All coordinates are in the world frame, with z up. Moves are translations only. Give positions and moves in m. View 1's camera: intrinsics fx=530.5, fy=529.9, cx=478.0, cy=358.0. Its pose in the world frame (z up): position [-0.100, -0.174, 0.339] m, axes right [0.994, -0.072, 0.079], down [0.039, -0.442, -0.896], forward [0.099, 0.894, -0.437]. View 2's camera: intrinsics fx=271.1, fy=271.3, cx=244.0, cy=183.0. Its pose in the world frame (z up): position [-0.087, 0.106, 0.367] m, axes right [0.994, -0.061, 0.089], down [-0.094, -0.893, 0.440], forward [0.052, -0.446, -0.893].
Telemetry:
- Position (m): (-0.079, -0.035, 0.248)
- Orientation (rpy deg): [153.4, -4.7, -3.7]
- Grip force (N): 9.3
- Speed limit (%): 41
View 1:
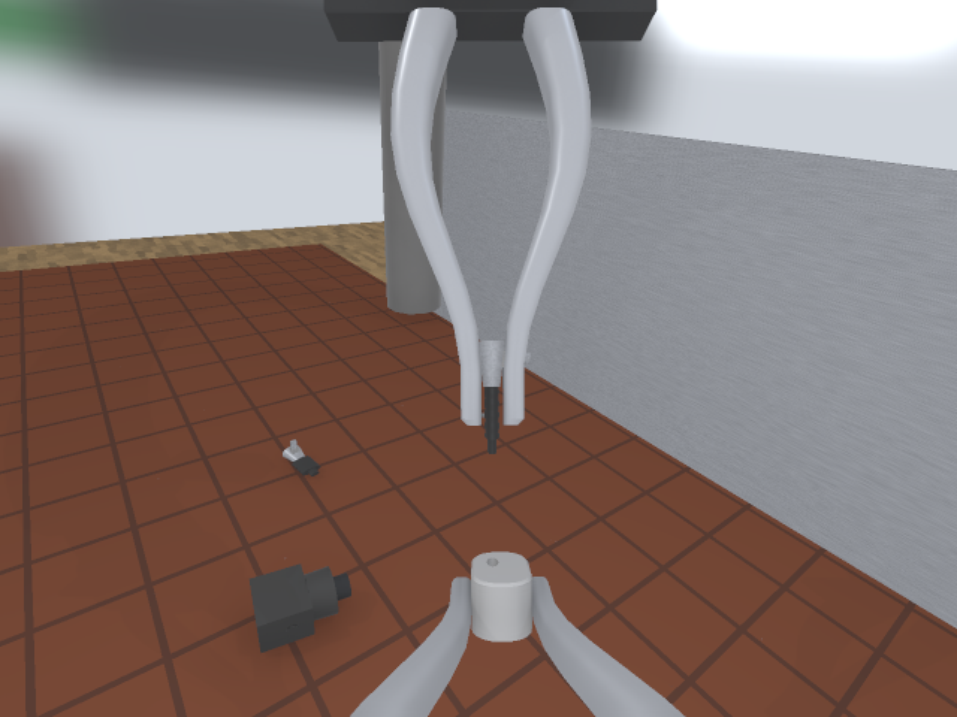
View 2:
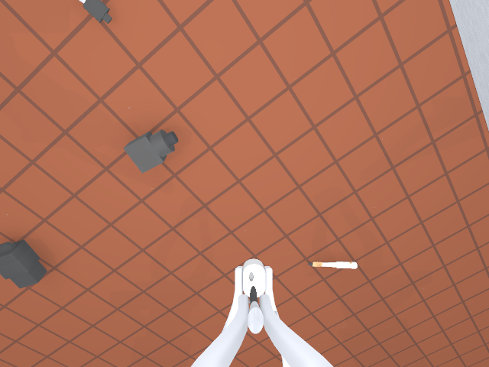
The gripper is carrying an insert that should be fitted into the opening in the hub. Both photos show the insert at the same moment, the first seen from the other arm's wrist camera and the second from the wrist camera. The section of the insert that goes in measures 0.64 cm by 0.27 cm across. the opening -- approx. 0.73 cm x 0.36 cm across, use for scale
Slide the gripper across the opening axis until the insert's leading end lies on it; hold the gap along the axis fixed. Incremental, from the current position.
(0.000, 0.000, 0.000)
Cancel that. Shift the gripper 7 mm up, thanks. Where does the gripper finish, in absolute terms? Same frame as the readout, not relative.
(-0.079, -0.035, 0.255)
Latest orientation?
[153.4, -4.7, -3.7]
